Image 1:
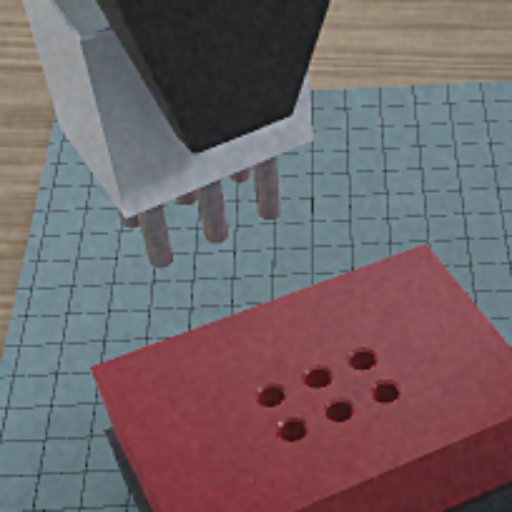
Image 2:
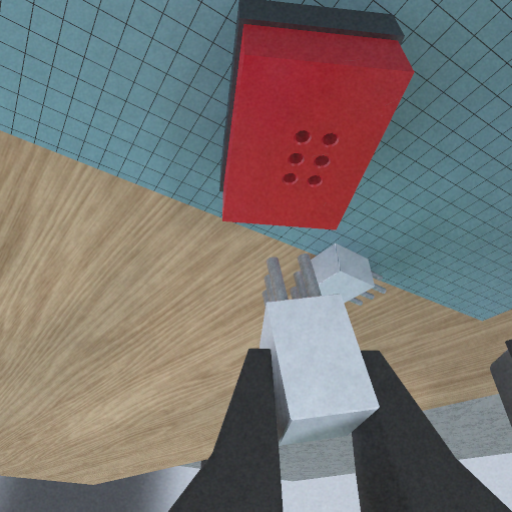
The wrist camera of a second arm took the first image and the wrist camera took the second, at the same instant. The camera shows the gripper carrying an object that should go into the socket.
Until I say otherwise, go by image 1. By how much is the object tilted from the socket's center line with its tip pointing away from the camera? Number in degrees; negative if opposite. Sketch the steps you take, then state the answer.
If it were straight, the object would be seen about 52° from end-on
It's seen about 44° from end-on
Its tail end leans 52 - 44 = 8° towards the camera, so its tip points away from the camera
So: +8
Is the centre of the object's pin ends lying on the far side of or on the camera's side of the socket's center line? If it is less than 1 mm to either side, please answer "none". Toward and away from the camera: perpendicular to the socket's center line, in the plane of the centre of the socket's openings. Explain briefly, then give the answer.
Image 1: tip at (201, 215), socket at (328, 393)
Image 2: tip at (284, 275), socket at (308, 160)
Let g be the gap along the axis, d the offset away from image 1's camera, and s the offset to the right in image 1
s ≈ -13.3 mm
In image 1 it looks 25.4 mm out along the axis: 0.67 g + 0.74 d + 0.04 s = 25.4
In image 2 it looks 28.7 mm out along the axis: 0.66 g - 0.47 d - 0.59 s = 28.7
Solving: g = 34.4 mm, d = 3.9 mm
So: Far side
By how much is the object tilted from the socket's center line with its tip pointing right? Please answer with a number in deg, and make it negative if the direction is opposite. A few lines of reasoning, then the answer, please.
Tip at (201, 215)
10 mm back along its center line: (191, 158)
If it were straight, that would be at (187, 151)
The difference has a component of 3.4 px right
At about 8.12 px/mm, that's 3.4 / 8.12 = 0.4 mm
Its tail end leans asin(0.4 / 10) = 2° that way, so its tip points left
So: -2
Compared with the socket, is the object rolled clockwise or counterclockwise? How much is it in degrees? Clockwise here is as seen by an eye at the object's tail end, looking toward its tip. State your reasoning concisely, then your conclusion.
Across its tip, its midline runs from (139, 242) to (261, 189)
Matched to the socket, that would run from (136, 237) to (264, 194)
So it's rolled about 6° counterclockwise
So: 6° counterclockwise
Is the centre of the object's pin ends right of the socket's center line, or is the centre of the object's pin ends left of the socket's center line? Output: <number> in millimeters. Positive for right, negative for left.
-13.3
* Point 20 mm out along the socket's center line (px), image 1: (315, 299)
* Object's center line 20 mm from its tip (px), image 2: (302, 346)
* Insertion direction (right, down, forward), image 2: [0.02, -0.79, 0.62]
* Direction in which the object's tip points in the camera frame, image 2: [-0.12, -0.79, 0.60]
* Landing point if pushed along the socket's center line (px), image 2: (276, 186)
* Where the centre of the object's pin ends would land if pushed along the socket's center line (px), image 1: (240, 388)
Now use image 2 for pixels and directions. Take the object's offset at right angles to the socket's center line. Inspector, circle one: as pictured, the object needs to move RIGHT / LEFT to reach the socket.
Right
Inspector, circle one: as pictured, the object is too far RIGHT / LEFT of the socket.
Left
